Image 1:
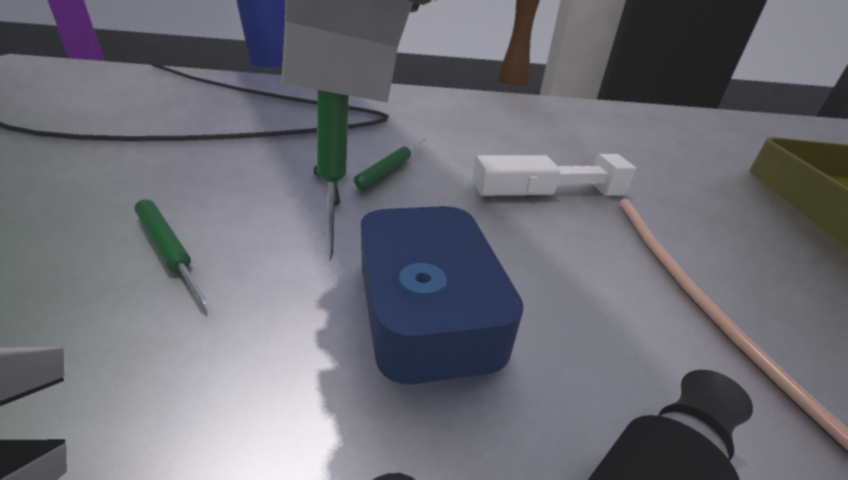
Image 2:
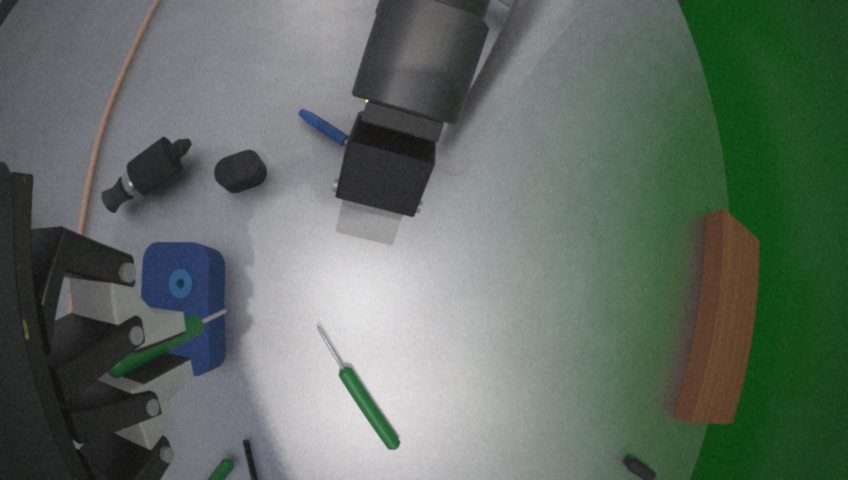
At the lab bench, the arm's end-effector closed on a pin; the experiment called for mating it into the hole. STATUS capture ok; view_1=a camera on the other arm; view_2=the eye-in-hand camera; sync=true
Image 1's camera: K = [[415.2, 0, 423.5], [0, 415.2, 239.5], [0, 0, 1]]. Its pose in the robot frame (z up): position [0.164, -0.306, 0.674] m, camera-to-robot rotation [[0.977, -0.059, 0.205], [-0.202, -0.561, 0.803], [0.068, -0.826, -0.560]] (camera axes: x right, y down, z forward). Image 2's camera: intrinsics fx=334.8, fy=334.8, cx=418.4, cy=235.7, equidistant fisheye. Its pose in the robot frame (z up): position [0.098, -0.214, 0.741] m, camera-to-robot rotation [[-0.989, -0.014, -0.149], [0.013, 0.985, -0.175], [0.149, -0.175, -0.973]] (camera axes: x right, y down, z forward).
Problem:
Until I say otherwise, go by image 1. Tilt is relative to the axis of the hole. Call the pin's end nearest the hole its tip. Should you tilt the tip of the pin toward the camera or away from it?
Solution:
away
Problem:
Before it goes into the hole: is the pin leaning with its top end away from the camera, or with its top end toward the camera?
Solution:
away
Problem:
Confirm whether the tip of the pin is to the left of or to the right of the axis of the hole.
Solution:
Left
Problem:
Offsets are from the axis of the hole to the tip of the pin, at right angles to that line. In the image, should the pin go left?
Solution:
No
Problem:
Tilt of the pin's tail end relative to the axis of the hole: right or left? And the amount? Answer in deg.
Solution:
Right, 3.3 degrees
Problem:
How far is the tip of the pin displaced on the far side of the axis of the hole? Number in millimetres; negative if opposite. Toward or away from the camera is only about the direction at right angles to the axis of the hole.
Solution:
7
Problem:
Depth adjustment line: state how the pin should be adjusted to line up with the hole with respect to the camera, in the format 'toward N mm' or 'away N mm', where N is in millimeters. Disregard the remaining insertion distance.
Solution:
toward 7 mm
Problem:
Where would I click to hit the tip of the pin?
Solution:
[329, 261]
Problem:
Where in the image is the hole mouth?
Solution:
[422, 277]
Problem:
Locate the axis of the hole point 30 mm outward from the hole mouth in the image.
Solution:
[431, 182]
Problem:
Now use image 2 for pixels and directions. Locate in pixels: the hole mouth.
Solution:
[180, 283]
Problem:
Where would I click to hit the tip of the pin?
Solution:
[227, 309]
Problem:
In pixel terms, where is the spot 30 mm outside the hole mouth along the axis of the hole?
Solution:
[142, 279]
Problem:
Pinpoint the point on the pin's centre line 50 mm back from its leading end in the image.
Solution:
[158, 342]
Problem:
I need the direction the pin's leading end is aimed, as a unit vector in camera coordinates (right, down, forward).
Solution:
[-0.07, -0.01, 1.00]
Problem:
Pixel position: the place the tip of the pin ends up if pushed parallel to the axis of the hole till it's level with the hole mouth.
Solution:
[227, 309]
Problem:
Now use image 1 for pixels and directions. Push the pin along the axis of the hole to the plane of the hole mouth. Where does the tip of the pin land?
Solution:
[330, 262]
